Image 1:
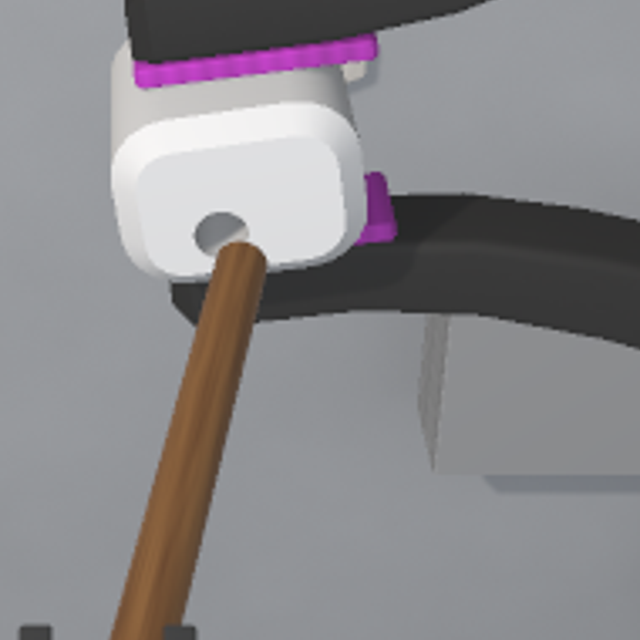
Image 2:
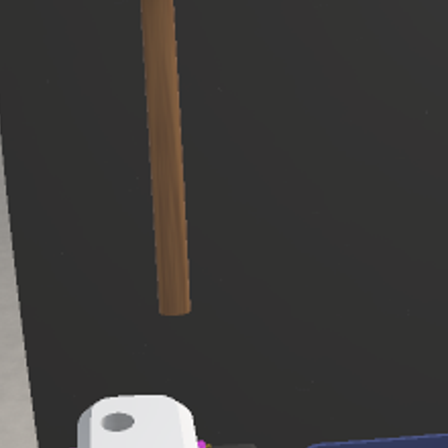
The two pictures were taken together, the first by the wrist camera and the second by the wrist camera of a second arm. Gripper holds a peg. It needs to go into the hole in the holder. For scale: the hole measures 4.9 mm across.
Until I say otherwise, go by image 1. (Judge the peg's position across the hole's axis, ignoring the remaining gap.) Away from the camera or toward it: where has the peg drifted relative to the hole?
Toward it
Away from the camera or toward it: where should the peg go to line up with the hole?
Away from it
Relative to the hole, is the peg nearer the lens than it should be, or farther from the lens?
Nearer
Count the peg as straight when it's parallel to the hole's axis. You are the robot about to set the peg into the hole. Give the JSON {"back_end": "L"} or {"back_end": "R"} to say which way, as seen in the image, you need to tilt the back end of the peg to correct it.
{"back_end": "R"}
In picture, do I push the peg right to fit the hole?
No
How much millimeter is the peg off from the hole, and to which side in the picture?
1.5 mm to the right
